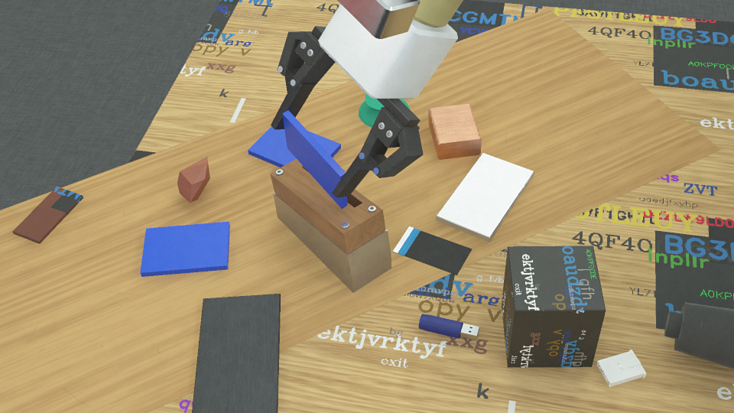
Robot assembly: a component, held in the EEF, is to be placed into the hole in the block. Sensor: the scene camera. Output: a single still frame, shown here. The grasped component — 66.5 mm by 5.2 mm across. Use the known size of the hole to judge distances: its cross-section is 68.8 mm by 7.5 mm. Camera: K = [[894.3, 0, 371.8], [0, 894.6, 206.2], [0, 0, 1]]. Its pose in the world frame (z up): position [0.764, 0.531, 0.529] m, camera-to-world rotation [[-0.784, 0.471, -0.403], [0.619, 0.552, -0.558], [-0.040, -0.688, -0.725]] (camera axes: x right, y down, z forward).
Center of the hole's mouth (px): (331, 184)
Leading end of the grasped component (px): (316, 176)
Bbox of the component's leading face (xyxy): [287, 145, 347, 209]
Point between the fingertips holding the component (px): (309, 160)
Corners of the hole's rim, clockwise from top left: (301, 166), (309, 162), (362, 202), (354, 207)
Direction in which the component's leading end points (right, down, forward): [-0.01, 0.48, 0.88]
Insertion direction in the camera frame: [0.12, 0.75, 0.65]
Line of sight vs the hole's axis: 52°
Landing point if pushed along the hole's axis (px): (319, 190)

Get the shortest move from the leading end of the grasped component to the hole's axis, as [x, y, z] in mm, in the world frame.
[-10.5, 0.0, 0.0]

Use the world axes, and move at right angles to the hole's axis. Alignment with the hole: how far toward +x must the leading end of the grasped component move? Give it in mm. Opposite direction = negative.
-10

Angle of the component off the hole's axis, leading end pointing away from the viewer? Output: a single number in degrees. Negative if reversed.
+22

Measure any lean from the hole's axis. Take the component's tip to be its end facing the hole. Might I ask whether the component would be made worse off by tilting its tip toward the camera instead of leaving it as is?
No

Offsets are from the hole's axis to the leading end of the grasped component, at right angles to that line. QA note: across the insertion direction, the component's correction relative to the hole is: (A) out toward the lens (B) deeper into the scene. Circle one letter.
B

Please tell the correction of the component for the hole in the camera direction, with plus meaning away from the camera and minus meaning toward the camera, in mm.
+5 mm

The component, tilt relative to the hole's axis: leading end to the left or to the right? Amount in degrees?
3° left
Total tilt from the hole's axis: 22°
